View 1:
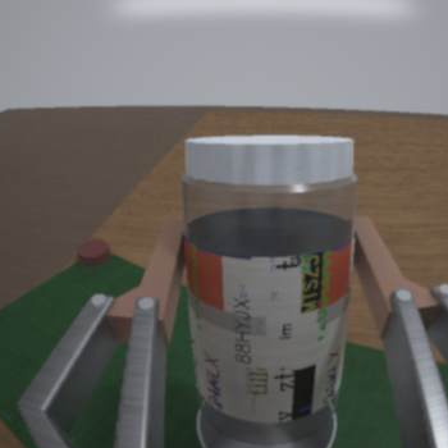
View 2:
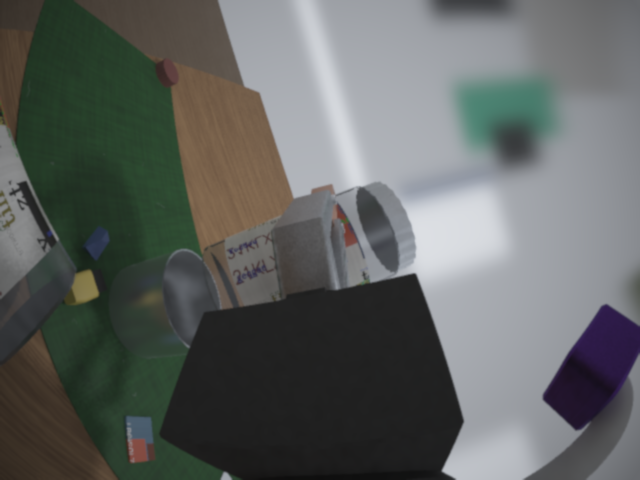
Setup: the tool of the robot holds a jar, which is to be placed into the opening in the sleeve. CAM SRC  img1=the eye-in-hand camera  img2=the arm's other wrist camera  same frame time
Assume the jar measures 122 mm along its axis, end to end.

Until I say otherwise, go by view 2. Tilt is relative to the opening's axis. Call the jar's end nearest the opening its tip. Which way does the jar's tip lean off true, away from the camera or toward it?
Toward

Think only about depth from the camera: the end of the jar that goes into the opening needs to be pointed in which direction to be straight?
Away from the camera

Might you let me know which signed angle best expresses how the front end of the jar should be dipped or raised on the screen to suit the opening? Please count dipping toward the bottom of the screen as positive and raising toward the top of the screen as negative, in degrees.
-8.5°

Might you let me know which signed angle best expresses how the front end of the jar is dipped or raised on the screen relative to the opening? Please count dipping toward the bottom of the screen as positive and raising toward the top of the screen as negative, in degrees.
+8.5°
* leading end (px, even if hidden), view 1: [268, 397]
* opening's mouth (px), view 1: [266, 419]
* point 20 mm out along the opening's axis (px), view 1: [267, 400]
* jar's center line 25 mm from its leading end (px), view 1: [268, 358]
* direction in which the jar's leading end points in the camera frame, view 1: [0.01, 1.00, 0.09]
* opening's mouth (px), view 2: [195, 300]
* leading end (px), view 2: [224, 293]
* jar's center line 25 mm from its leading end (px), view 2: [258, 279]
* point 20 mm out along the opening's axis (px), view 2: [220, 294]
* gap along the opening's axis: 23.0 mm
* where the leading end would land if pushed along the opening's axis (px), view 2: [195, 300]
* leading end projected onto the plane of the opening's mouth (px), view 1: [267, 419]
